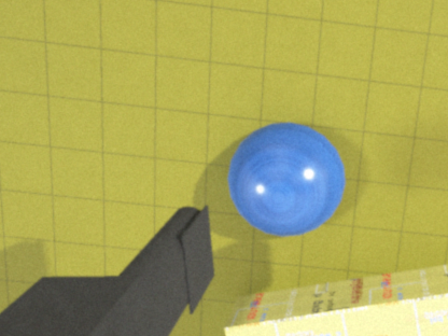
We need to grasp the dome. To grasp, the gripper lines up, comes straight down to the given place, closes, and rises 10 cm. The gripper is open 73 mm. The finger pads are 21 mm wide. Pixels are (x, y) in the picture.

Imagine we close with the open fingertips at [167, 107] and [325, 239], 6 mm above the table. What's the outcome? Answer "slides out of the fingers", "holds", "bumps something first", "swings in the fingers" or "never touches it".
holds
